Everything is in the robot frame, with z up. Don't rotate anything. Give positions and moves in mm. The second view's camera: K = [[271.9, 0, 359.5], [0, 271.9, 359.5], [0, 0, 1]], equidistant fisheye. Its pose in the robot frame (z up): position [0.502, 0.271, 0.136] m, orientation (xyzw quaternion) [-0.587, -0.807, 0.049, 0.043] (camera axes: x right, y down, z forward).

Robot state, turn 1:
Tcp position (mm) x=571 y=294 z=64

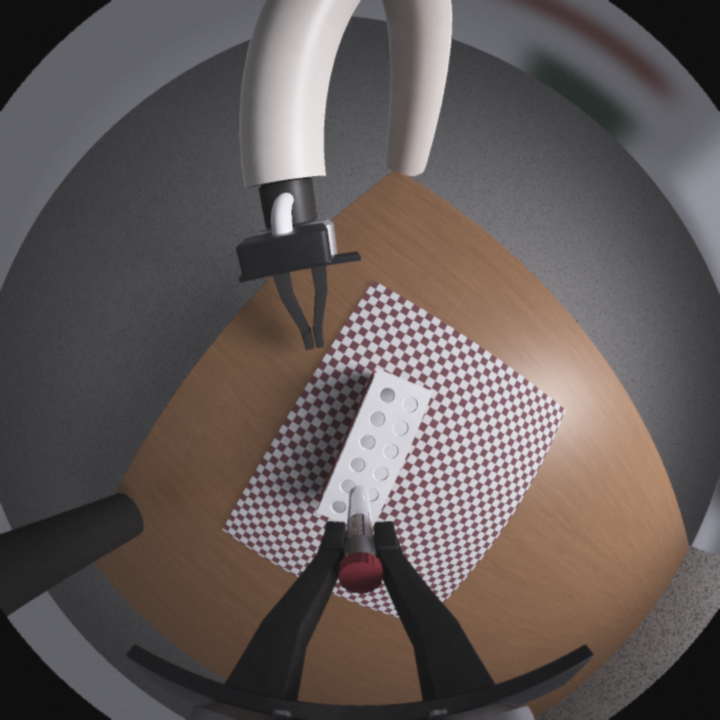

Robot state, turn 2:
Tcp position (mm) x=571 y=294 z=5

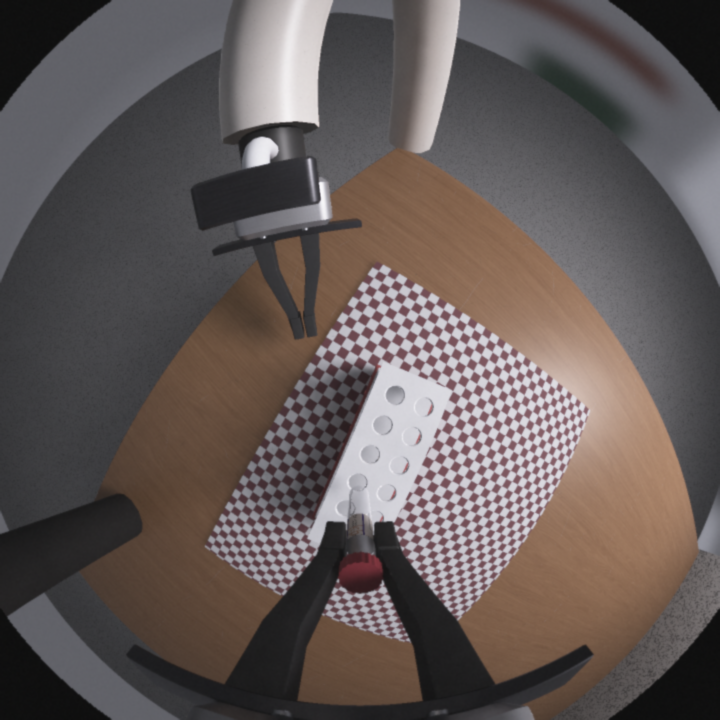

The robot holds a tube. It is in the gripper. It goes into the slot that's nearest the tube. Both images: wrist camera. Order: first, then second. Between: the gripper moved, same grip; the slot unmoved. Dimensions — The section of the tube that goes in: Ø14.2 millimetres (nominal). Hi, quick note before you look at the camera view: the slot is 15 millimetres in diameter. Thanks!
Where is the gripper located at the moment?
x=571 y=294 z=5
